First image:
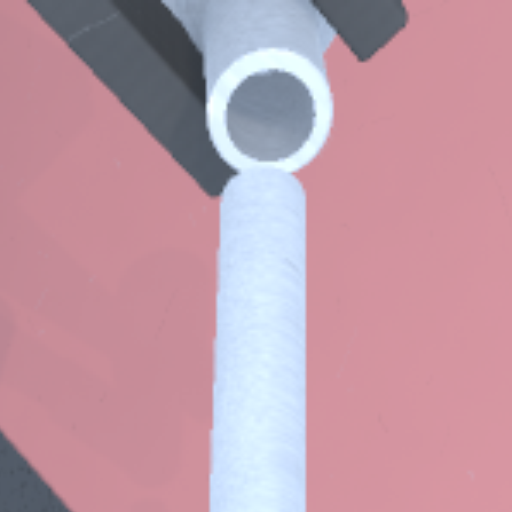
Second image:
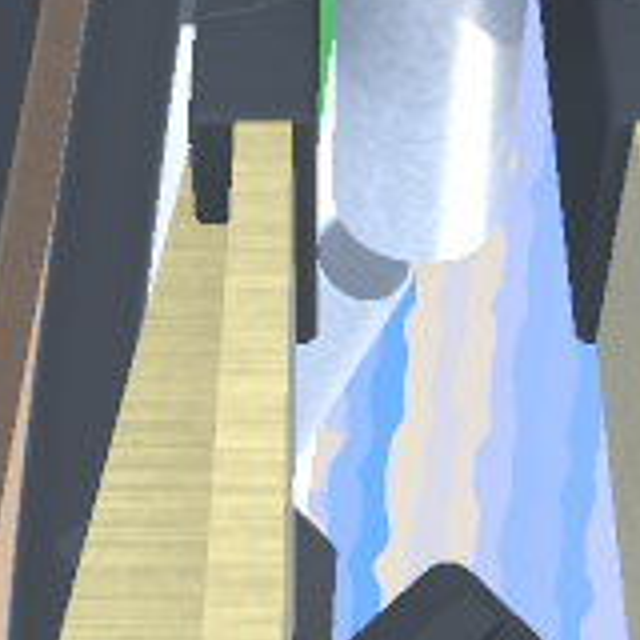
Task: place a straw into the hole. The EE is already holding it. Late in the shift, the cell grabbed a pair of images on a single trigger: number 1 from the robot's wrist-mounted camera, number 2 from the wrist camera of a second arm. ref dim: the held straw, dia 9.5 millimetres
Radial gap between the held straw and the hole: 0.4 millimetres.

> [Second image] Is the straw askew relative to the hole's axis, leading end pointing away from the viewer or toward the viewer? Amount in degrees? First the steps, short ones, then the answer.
Leading end at [363, 256]
20 mm back along its center line: [310, 348]
If it were straight, that would be at [359, 388]
The difference has a component of 31.5 px away from the viewer
At about 8.83 px/mm, that's 31.5 / 8.83 = 3.6 mm
Its tail end leans asin(3.6 / 20) = 10° that way, so its leading end points toward the viewer
Answer: toward, 10°
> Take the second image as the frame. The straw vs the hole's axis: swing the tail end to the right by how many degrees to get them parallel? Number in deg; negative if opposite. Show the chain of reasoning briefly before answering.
Leading end at [363, 256]
20 mm back along its center line: [310, 348]
If it were straight, that would be at [359, 388]
The difference has a component of 51.6 px to the left
At about 10.42 px/mm, that's 51.6 / 10.42 = 5.0 mm
Its tail end leans asin(5.0 / 20) = 14° that way, so its leading end points to the right
Answer: 14
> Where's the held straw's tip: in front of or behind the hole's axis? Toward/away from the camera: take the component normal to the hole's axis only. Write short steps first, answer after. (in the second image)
The second image: leading end at [363, 256], hole at [419, 195]
The first image: leading end at [263, 202], hole at [270, 116]
Let g be the gap along the axis, d the offset away from the second image's camera, and s the offset to the right in the second image
s ≈ -4.5 mm
In the second image it looks 5.7 mm out along the axis: 0.64 g - 0.77 d - 0.02 s = 5.7
In the first image it looks 8.6 mm out along the axis: 0.33 g + 0.76 d - 0.56 s = 8.6
Solving: g = 12.1 mm, d = 2.8 mm
Answer: behind
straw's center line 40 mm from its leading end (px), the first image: [258, 474]
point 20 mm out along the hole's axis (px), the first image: [279, 183]
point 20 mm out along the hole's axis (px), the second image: [410, 339]
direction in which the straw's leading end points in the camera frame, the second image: [0.24, -0.59, -0.77]
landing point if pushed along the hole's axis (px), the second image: [366, 167]
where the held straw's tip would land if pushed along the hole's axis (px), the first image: [258, 161]
